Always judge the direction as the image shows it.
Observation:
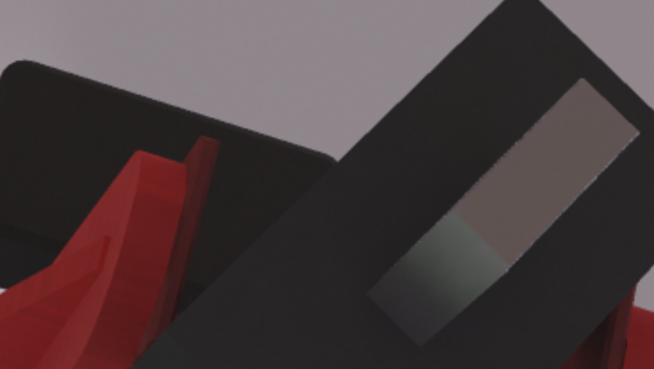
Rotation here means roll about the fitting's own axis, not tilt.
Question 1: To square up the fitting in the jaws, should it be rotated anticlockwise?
yes
